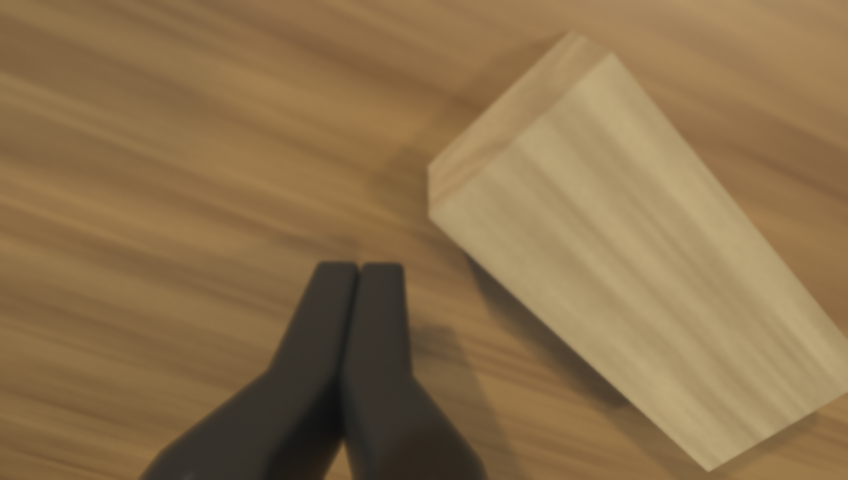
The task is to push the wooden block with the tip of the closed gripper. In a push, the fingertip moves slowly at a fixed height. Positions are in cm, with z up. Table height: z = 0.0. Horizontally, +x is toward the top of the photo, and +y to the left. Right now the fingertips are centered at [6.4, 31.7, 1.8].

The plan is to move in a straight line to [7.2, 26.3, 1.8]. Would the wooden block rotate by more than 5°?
Yes.

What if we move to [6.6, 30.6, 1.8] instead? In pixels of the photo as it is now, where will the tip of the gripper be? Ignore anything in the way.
[420, 292]

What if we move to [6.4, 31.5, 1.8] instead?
[372, 299]

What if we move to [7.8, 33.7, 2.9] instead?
[219, 263]

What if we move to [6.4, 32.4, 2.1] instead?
[316, 311]

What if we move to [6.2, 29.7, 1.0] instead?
[470, 288]
